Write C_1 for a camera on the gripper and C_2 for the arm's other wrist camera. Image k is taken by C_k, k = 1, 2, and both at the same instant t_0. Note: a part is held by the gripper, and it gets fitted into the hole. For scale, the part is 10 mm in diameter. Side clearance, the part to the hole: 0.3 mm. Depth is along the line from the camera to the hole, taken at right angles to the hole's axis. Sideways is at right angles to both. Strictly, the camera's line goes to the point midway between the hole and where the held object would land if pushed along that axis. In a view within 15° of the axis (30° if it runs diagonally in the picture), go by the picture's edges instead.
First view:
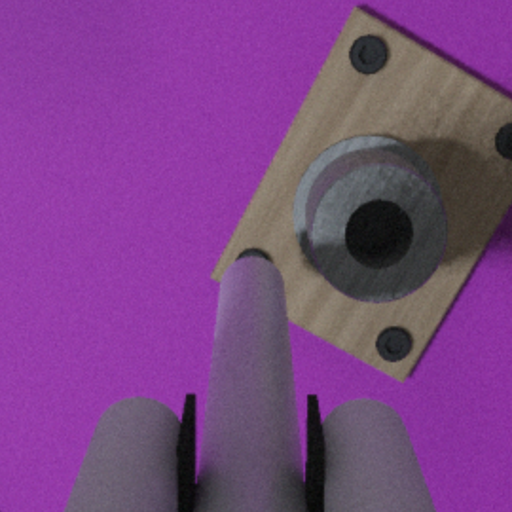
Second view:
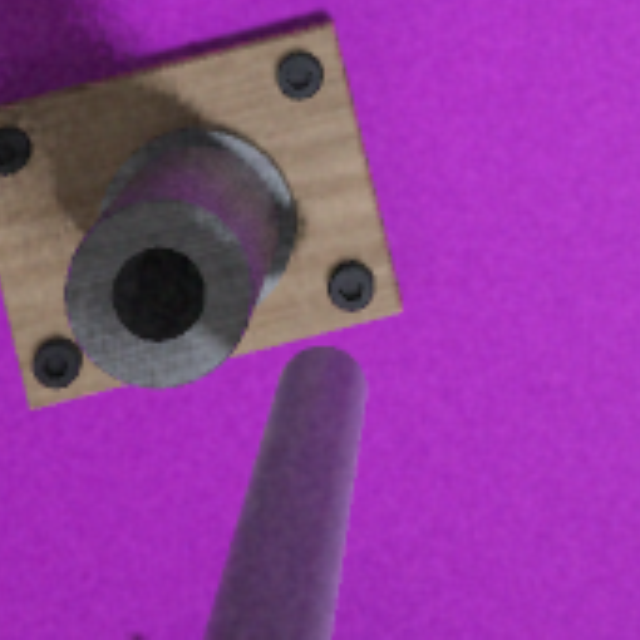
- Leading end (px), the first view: x=252, y=288
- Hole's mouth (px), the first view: x=378, y=234
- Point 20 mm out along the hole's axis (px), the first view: x=390, y=256
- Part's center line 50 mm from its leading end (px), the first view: x=251, y=366
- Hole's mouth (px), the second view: x=158, y=294
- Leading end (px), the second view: x=322, y=390
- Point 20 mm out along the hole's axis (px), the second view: x=114, y=371
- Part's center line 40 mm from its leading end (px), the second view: x=274, y=611
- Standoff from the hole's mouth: 4 mm
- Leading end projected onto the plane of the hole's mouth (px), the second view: x=325, y=374
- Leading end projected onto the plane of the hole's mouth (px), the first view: x=252, y=283

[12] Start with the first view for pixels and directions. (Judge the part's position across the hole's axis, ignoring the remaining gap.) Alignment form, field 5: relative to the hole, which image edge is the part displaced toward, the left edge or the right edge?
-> Left edge

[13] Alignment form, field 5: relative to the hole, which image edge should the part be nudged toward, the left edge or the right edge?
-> Right edge

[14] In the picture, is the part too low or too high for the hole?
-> It's too low in the picture.

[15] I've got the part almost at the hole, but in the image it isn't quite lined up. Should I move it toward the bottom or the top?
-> top

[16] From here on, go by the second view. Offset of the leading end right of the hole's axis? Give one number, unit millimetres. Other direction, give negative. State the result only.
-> 21
